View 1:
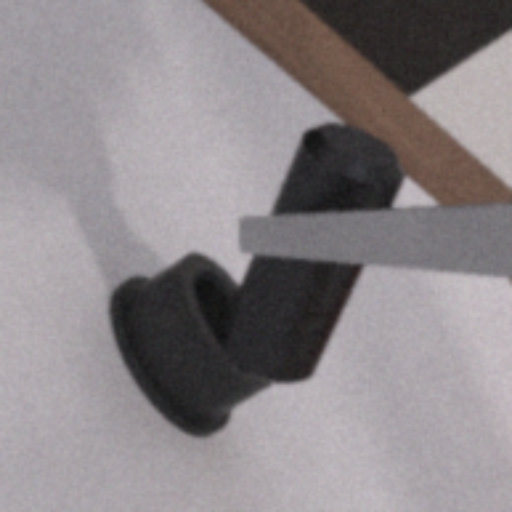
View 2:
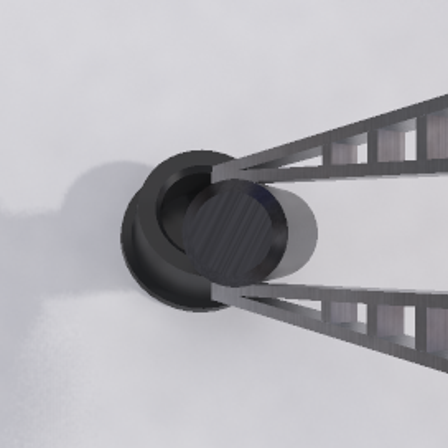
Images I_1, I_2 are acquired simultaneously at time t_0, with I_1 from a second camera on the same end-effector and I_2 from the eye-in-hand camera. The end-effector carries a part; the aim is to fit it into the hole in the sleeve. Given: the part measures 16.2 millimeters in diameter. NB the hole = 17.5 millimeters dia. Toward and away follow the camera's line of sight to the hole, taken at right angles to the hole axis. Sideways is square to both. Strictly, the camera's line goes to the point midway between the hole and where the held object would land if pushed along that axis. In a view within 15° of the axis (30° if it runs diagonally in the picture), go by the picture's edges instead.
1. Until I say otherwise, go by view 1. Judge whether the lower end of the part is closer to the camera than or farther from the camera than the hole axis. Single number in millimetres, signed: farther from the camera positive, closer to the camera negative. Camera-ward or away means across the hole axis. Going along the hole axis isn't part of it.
-9.9

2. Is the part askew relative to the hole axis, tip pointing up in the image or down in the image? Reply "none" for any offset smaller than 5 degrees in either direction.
Down

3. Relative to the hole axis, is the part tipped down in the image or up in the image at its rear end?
Up

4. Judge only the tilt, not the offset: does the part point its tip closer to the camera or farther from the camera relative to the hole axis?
Farther

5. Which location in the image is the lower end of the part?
(264, 359)

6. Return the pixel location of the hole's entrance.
(230, 319)

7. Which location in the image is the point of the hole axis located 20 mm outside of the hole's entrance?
(327, 258)

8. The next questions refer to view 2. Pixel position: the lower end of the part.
(275, 233)

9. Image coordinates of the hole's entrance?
(207, 211)

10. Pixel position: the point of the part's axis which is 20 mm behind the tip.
(255, 233)

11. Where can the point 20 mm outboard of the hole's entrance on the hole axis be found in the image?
(226, 161)

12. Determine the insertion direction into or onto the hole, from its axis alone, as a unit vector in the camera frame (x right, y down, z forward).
[-0.20, 0.40, 0.89]

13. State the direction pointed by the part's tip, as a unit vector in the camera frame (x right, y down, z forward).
[0.19, -0.01, 0.98]

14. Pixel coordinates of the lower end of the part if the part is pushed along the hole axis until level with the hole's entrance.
(269, 244)

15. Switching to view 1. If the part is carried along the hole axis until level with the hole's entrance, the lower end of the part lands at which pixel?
(237, 376)

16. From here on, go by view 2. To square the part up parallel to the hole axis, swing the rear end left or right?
Right
